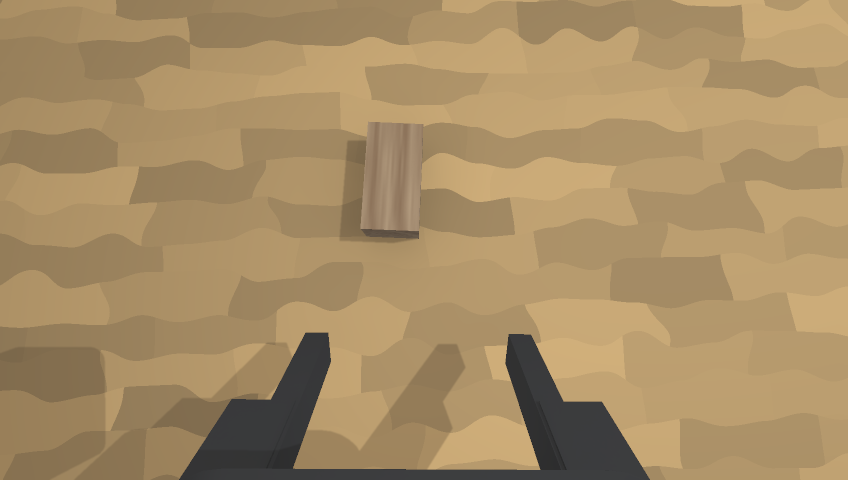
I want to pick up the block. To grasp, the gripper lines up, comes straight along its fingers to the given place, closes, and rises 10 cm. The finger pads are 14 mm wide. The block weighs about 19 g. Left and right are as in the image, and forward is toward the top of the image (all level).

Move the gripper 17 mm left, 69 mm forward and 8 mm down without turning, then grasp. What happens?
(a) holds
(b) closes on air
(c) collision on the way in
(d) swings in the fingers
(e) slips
b

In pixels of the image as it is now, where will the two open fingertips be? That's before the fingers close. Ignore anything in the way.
(303, 185) and (458, 187)

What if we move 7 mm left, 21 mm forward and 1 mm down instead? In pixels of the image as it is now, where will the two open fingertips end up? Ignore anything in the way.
(315, 293) and (486, 295)
